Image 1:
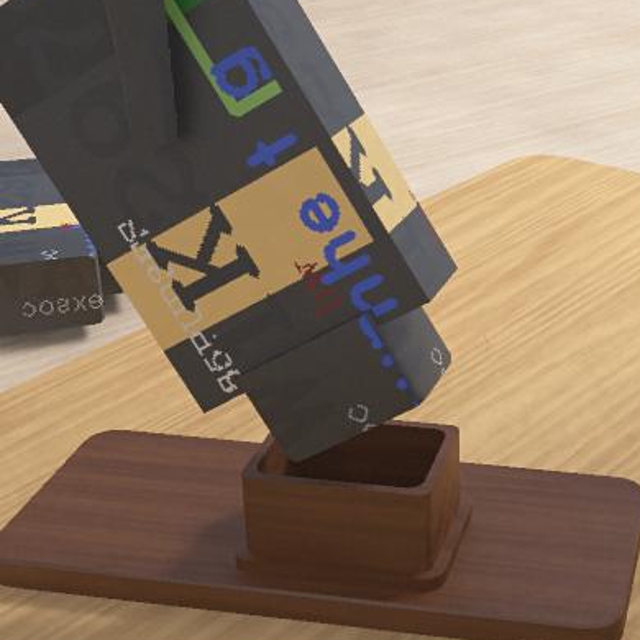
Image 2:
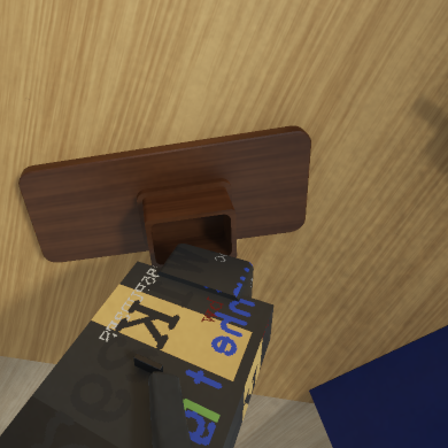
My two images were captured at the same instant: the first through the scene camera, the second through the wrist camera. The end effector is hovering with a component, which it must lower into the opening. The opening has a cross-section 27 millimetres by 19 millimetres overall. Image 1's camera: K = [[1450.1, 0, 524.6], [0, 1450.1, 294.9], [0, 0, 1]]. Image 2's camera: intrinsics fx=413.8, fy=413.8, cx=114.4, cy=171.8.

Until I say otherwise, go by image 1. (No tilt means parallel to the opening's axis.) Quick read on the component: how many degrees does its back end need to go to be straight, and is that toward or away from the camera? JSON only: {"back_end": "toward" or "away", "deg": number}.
{"back_end": "toward", "deg": 14}

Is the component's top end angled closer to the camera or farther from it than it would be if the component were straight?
It's angled farther from the camera.

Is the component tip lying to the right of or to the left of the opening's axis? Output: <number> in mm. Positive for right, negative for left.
3.5

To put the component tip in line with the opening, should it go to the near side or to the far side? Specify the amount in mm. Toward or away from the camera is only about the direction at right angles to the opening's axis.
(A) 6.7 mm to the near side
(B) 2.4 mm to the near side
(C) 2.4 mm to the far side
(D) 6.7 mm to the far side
D

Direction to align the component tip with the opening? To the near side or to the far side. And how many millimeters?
far side, 6.7 mm

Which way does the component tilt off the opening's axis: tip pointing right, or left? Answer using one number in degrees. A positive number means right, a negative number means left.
28

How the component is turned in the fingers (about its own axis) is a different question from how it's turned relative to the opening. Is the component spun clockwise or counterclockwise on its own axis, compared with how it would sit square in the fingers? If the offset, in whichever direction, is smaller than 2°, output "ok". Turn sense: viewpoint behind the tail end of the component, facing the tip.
counterclockwise

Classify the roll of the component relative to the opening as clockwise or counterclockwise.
clockwise
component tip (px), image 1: (373, 411)
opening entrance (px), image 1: (353, 450)
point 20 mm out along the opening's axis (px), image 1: (347, 337)
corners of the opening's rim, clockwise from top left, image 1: (291, 415), (449, 429), (420, 489), (251, 472)
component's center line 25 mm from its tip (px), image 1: (287, 273)
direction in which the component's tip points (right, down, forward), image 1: [0.50, 0.84, 0.20]
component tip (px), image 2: (214, 271)
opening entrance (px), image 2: (192, 240)
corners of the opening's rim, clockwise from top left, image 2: (149, 224), (230, 213), (232, 256), (156, 265)
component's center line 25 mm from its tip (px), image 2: (183, 326)
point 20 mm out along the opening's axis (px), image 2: (202, 283)
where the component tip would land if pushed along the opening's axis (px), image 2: (208, 250)
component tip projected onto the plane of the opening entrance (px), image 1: (376, 470)

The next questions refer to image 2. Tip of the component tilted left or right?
Right
